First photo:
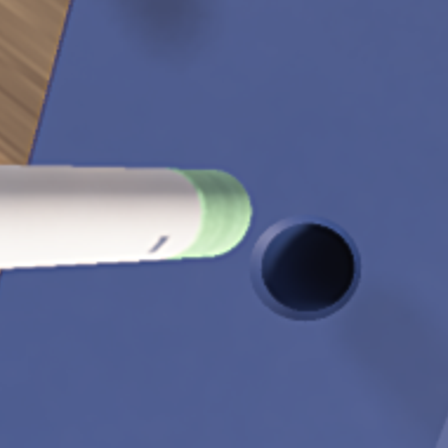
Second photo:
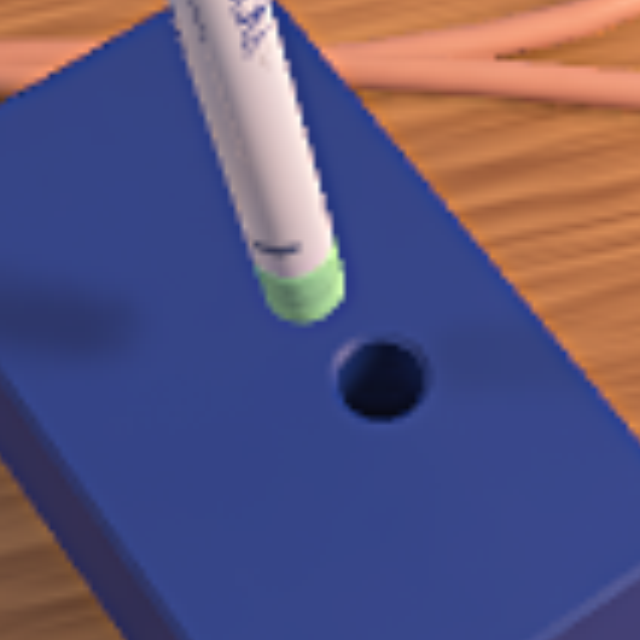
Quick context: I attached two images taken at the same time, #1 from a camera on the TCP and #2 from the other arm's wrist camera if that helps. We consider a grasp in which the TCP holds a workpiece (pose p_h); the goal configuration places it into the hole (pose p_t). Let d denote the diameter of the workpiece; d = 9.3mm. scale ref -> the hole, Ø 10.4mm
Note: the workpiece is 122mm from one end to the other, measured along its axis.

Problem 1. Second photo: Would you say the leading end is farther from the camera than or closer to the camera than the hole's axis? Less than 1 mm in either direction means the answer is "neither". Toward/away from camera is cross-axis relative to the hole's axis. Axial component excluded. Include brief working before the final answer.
The second photo: leading end at (305, 289), hole at (380, 376)
The first photo: leading end at (212, 213), hole at (303, 268)
Let g be the gap along the axis, d the offset away from the second photo's camera, and s the offset to the right in the second photo
s ≈ -8.0 mm
In the second photo it looks 10.4 mm out along the axis: 0.44 g + 0.9 d + 0.03 s = 10.4
In the first photo it looks 7.2 mm out along the axis: 0.33 g - 0.84 d - 0.43 s = 7.2
Solving: g = 18.5 mm, d = 2.8 mm
So: Farther

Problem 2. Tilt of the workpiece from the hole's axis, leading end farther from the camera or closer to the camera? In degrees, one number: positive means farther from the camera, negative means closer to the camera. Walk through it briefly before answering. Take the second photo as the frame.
If it were straight, the workpiece would be seen about 28° from end-on
It's seen about 28° from end-on
Its rear end leans 28 - 28 = 0°
So: 0

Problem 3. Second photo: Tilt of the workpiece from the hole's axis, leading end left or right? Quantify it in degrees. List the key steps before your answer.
Leading end at (305, 289)
50 mm back along its center line: (236, 60)
If it were straight, that would be at (282, 51)
The difference has a component of 46.4 px left
At about 10.16 px/mm, that's 46.4 / 10.16 = 4.6 mm
Its rear end leans asin(4.6 / 50) = 5° that way, so its leading end points right
So: Right, 5°
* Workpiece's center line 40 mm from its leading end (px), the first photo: (9, 216)
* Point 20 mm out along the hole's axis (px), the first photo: (237, 285)
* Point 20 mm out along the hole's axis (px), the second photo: (376, 299)
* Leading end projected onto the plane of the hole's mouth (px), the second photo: (312, 361)
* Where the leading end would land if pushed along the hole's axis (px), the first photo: (274, 202)
